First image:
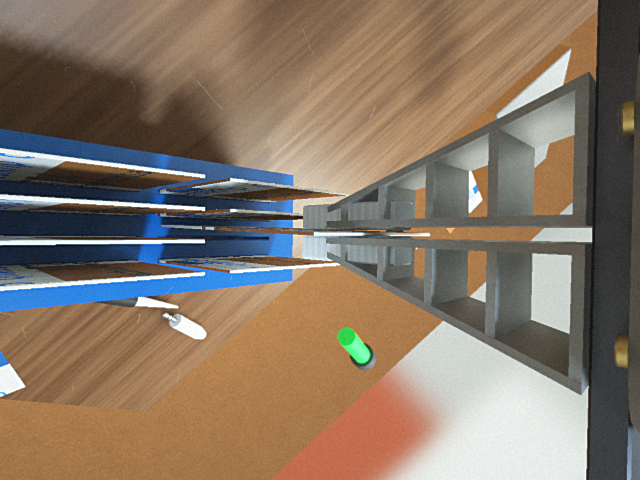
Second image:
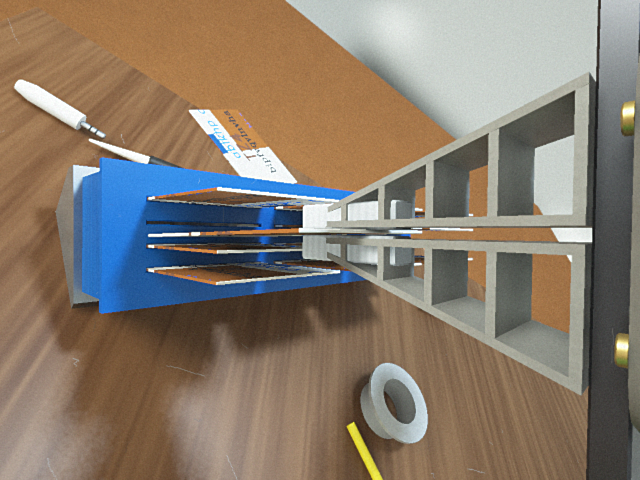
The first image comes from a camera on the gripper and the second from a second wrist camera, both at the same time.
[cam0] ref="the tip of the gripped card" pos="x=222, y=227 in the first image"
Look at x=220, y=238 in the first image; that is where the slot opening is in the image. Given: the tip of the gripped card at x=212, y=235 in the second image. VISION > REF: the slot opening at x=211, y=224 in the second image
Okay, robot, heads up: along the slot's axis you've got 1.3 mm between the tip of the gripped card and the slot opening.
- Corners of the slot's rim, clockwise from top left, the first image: x=161, y=236, x=267, y=236, x=267, y=239, x=161, y=239
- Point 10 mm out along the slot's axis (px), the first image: x=232, y=238
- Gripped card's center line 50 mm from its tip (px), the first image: x=297, y=230
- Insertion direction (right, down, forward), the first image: [-0.71, -0.02, 0.70]
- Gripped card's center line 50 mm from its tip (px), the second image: x=287, y=233
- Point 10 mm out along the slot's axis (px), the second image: x=223, y=224
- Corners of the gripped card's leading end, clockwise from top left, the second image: x=152, y=234, x=260, y=234, x=260, y=236, x=152, y=236
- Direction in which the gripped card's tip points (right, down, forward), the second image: [-0.71, 0.00, 0.70]
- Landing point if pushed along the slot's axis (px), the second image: x=210, y=235
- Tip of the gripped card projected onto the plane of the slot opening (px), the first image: x=220, y=227

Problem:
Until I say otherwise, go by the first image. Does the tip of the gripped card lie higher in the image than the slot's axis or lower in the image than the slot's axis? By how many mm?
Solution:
Higher, 5 mm

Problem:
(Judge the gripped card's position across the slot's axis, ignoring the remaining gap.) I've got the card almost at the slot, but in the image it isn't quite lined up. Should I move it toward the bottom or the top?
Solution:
bottom

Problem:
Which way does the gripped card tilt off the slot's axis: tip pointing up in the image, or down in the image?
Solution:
Up

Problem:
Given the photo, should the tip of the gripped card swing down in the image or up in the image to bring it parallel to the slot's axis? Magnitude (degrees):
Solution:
Down, 2 degrees

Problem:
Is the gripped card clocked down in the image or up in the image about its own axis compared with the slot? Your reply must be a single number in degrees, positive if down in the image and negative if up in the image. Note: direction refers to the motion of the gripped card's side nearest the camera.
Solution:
0

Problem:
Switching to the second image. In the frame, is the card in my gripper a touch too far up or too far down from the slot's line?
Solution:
down

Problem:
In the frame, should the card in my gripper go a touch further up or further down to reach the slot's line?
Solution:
up
